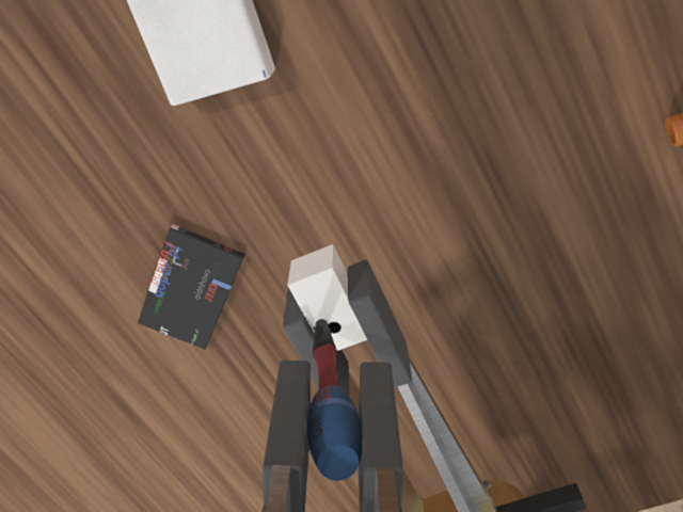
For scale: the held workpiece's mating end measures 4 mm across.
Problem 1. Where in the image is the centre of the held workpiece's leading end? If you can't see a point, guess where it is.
[321, 324]
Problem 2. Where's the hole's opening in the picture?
[334, 327]
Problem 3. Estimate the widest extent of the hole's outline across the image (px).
15
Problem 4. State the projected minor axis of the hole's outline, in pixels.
12
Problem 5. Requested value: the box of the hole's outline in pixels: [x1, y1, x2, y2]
[326, 321, 341, 333]
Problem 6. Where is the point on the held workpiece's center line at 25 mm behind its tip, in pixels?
[325, 358]
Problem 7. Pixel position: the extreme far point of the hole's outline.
[333, 333]
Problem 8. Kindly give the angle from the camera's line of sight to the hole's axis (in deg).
33
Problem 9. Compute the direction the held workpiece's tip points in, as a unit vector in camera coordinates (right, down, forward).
[-0.07, -0.28, 0.96]
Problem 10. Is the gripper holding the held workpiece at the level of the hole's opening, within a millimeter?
yes
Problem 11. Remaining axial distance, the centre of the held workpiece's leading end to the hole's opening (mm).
0.5 mm
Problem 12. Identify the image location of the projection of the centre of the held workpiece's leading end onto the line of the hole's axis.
[334, 328]
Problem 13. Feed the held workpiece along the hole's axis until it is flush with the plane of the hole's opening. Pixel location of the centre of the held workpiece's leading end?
[321, 323]
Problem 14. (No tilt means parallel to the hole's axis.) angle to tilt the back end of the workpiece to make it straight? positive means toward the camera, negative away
-11°
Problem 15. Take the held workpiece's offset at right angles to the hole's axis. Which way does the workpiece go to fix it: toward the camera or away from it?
Away from the camera, 1.4 mm.
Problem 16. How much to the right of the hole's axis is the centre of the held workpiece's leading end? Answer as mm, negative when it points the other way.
-4.0
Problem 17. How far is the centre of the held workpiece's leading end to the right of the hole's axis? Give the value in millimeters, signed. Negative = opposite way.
-4.0
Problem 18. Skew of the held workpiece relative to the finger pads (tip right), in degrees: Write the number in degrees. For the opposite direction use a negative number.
-4
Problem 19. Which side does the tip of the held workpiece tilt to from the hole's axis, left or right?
left
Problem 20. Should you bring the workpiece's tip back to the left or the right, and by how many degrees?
The right, 4°
